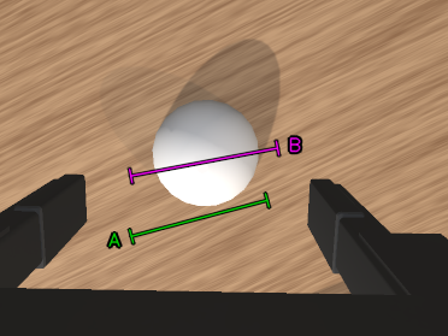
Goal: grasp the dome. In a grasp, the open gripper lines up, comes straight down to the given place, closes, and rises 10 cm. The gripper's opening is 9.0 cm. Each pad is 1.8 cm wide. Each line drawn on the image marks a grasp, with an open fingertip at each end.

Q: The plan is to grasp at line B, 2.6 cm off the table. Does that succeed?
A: No
